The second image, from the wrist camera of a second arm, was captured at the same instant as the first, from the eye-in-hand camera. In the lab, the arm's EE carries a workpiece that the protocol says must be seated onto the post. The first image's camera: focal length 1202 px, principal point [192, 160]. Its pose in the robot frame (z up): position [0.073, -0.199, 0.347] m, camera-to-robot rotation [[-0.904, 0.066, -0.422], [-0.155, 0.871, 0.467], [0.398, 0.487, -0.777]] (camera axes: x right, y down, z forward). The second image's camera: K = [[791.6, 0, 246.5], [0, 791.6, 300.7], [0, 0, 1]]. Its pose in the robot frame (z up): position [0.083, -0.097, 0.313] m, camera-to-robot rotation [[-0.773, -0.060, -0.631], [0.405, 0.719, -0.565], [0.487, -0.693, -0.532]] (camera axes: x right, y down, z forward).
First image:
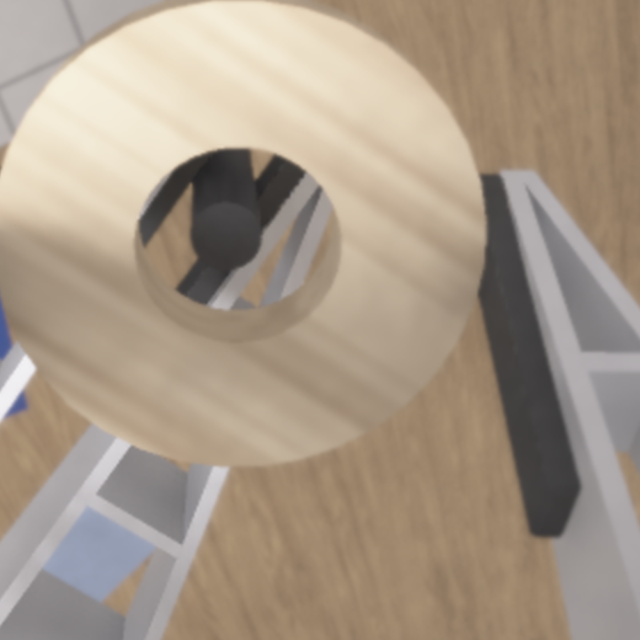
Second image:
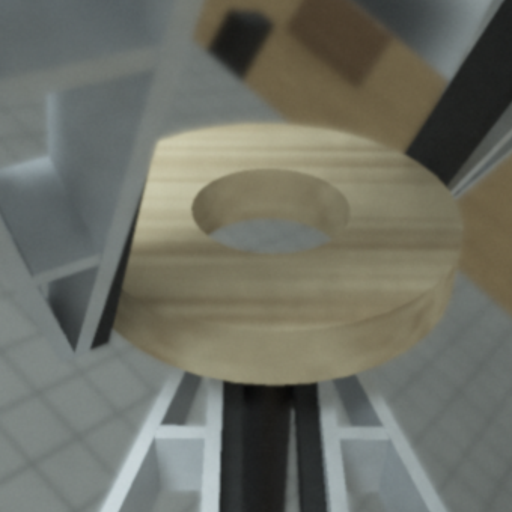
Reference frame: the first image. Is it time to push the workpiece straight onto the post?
Yes. It's lined up and straight, so guide it straight on.
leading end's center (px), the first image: [235, 219]
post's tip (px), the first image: [226, 237]
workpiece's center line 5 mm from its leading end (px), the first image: [237, 240]
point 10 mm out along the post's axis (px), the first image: [228, 281]
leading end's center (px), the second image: [269, 259]
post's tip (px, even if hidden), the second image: [272, 274]
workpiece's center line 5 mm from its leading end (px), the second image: [270, 220]
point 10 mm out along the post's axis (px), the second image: [275, 193]
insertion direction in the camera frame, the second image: [-0.01, 0.78, 0.62]
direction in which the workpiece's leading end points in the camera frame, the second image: [-0.01, 0.78, 0.62]
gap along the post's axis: 0.6 mm
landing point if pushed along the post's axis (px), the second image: [269, 264]
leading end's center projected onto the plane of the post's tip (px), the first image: [235, 217]
